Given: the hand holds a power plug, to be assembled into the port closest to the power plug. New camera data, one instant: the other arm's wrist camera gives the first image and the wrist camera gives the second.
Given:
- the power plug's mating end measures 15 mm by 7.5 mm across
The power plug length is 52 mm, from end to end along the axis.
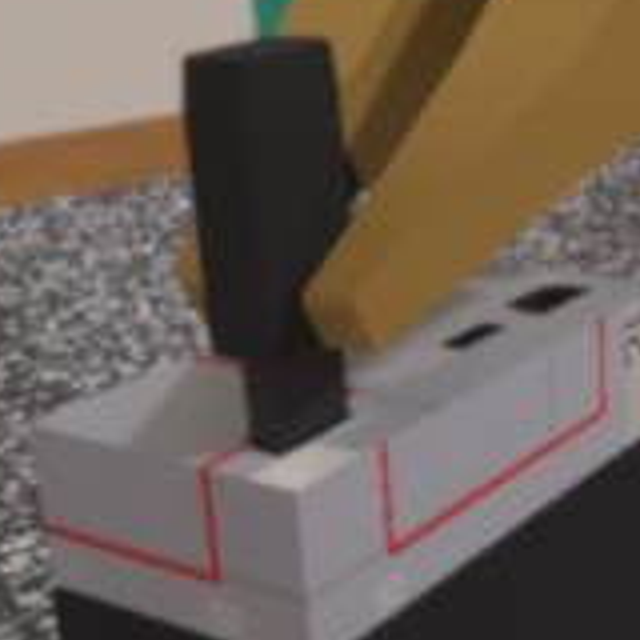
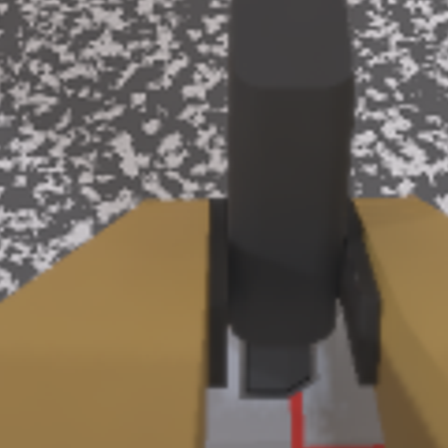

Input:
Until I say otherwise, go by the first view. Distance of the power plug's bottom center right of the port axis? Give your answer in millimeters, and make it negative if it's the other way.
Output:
0
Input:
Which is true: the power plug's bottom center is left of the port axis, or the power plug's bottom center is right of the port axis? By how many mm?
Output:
0 mm
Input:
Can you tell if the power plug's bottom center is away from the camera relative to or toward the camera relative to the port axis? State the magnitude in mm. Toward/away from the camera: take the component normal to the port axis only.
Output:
0 mm
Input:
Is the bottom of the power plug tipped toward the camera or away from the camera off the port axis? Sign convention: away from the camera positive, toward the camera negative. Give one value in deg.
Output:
0
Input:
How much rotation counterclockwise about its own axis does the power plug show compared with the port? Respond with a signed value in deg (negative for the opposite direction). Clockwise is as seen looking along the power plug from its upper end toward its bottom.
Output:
0
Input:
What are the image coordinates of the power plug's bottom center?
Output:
[294, 427]
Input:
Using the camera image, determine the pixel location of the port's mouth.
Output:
[294, 429]
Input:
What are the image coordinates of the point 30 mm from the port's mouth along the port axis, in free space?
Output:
[273, 219]
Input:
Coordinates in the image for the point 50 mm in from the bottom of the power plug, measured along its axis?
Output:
[258, 65]
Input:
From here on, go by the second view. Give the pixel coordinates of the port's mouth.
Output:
[277, 344]
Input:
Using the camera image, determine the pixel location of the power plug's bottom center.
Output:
[277, 344]
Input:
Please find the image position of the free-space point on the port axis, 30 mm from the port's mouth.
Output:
[284, 181]
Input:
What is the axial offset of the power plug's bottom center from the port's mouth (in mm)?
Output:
0 mm
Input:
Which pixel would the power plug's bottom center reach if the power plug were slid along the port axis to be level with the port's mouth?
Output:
[277, 345]
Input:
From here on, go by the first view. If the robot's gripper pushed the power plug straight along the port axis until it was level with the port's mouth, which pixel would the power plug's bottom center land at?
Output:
[295, 429]
